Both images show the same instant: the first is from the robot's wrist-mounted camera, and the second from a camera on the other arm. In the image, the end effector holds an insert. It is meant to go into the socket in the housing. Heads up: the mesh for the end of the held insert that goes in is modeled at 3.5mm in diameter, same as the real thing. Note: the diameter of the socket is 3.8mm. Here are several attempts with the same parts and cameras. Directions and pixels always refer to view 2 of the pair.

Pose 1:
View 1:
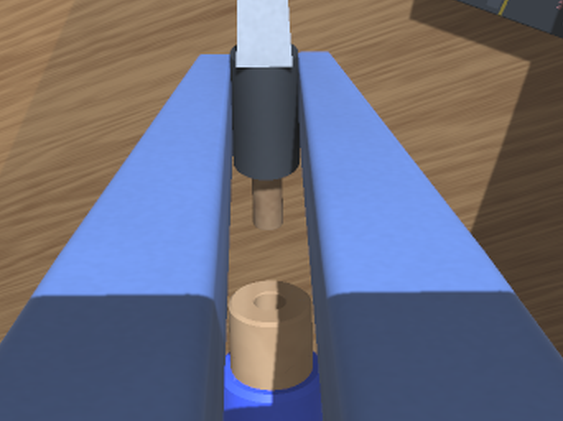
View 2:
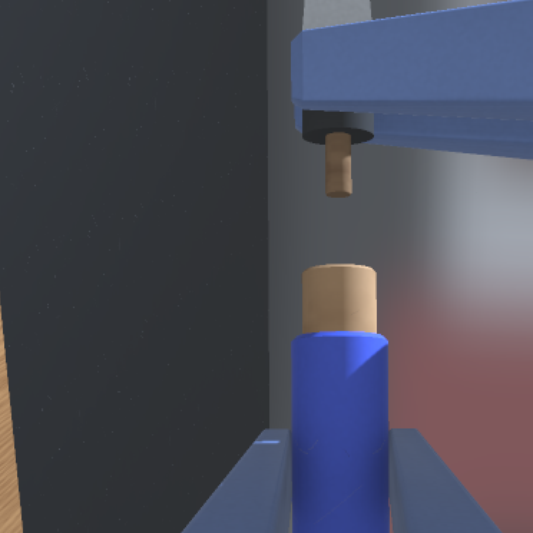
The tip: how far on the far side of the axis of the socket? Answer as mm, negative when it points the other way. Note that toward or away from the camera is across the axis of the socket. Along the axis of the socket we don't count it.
0.0
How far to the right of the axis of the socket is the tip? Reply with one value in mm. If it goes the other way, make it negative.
0.0
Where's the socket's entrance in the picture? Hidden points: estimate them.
(339, 270)

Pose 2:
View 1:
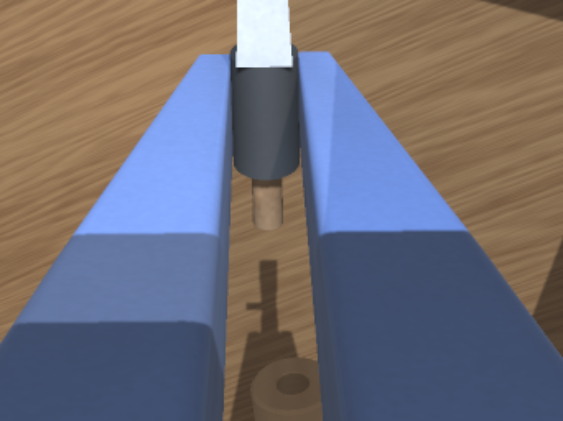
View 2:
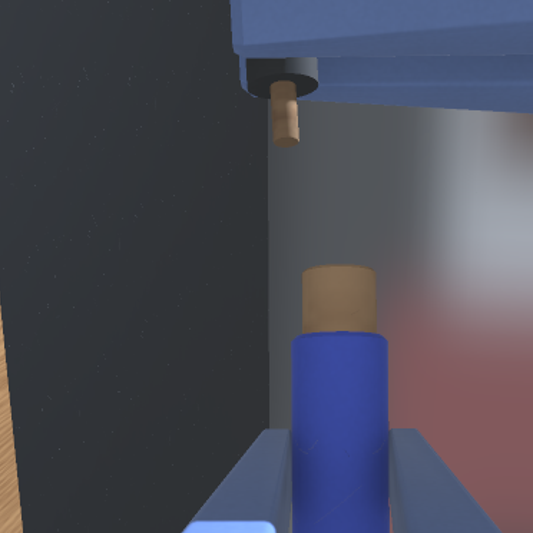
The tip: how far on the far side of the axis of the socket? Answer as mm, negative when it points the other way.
-0.6
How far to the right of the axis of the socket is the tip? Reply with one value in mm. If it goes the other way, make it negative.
-7.0
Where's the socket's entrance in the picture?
(339, 270)

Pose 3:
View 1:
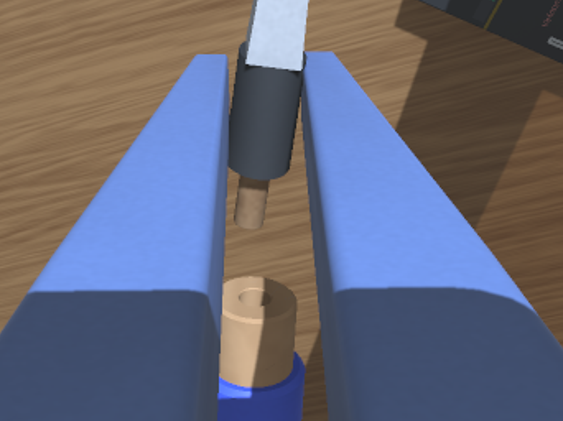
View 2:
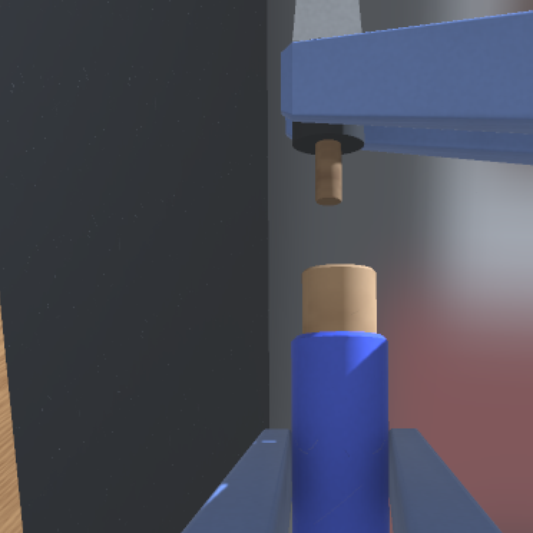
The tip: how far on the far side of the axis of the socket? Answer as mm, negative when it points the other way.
-1.2
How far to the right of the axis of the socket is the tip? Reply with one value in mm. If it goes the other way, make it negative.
-1.3
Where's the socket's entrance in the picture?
(339, 270)
